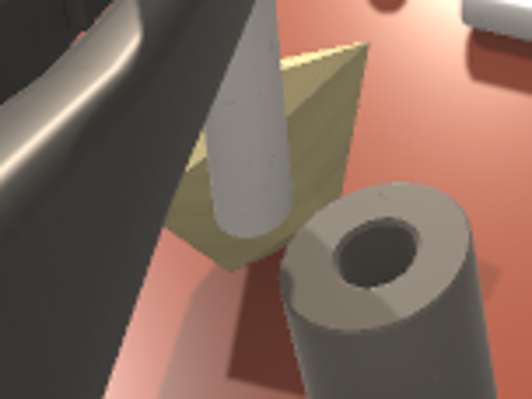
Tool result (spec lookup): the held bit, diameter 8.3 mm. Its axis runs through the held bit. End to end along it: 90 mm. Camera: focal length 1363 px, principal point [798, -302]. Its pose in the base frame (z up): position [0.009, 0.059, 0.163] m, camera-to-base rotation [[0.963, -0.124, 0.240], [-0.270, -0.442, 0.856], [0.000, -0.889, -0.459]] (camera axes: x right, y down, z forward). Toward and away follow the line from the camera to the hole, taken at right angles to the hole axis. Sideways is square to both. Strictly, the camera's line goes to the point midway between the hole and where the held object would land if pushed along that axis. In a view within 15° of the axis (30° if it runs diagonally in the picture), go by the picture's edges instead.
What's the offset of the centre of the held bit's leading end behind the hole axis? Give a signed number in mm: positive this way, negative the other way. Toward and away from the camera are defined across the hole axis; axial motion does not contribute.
9
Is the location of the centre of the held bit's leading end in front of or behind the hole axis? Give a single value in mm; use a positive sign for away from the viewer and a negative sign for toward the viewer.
9
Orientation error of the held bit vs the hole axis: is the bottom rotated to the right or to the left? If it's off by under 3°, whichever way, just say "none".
Left
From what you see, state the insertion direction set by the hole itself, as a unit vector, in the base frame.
[0.00, 0.00, -1.00]
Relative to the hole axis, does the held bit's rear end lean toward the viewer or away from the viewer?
Toward
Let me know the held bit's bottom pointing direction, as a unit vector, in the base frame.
[-0.11, 0.12, -0.99]
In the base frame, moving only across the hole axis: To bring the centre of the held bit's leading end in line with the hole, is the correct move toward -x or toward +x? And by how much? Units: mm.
13 mm +x
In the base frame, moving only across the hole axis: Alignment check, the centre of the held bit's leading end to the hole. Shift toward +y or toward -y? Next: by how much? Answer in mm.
7 mm -y
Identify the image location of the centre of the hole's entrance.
[376, 252]
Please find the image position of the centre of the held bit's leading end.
[254, 210]
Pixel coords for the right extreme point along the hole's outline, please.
[415, 238]
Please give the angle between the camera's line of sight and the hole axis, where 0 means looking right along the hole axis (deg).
43
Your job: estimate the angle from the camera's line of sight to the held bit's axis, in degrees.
38
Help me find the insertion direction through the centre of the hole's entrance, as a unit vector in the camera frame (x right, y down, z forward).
[0.00, 0.89, 0.46]
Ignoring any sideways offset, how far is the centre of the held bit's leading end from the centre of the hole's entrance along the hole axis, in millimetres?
3 mm
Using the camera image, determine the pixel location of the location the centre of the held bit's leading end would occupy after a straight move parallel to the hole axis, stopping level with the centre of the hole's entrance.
[260, 232]
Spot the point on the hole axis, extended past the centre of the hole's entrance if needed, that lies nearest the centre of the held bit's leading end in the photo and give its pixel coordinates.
[372, 230]
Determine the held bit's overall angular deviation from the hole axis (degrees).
9
